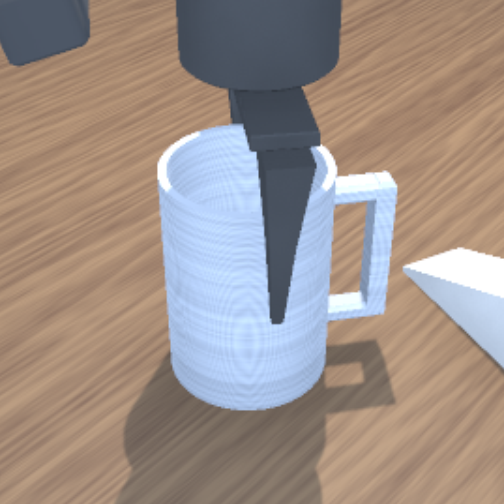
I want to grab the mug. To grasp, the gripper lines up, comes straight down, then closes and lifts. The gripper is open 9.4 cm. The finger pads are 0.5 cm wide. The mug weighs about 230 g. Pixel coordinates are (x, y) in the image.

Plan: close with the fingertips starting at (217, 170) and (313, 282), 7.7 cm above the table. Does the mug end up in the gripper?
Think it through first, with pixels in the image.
Way in: clear.
The fingers overlap it by 2.7 cm from their tips.
Width at the pads: 7.2 cm
Once gripped, the pads press on it head-on.
Weight: about 230 g
Center of mass: (261, 277), 0.1 cm horizontally from the middle of where it's gripped
The pads can hold that.
Answer: Yes
